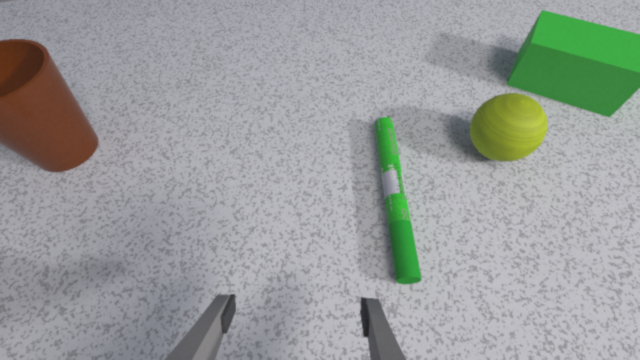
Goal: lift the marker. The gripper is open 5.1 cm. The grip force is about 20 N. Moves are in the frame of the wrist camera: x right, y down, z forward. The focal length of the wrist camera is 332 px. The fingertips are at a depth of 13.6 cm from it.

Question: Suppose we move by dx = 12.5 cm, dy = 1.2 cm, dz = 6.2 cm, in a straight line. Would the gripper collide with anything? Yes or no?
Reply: No

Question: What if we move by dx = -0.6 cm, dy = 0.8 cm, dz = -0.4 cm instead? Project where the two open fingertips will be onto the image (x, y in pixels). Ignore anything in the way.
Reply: [218, 325] and [345, 329]

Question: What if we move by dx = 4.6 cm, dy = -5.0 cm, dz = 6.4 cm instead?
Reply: [339, 179] and [424, 181]
